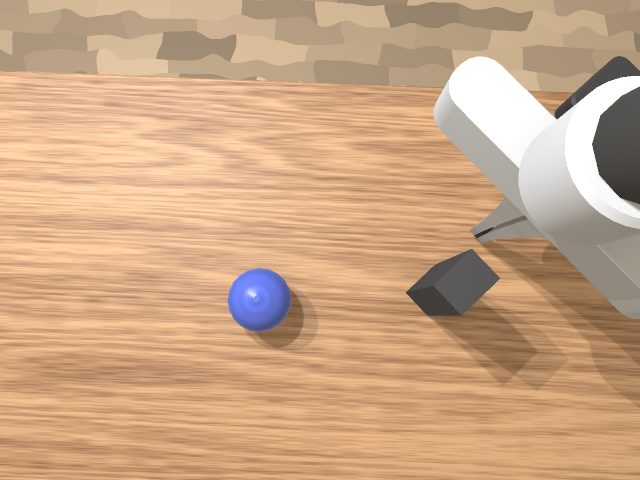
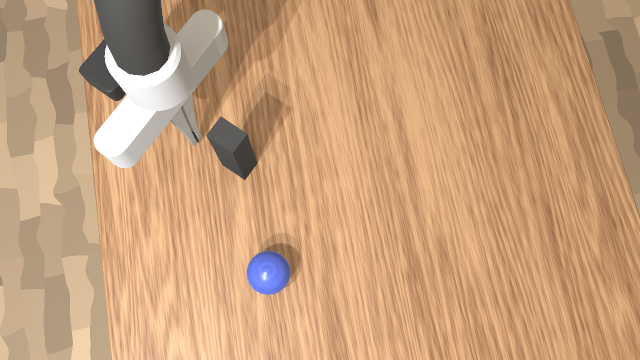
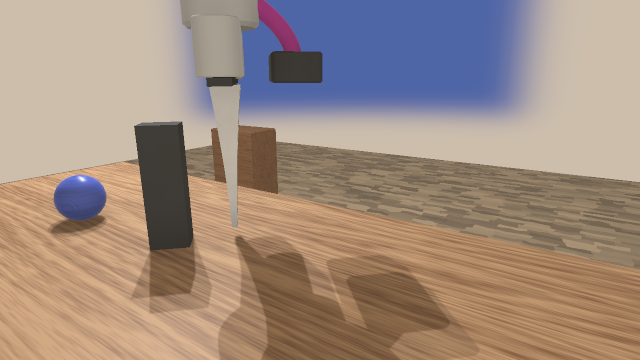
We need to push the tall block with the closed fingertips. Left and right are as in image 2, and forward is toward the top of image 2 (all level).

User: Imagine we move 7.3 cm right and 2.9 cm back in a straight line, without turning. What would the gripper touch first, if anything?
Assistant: The tall block
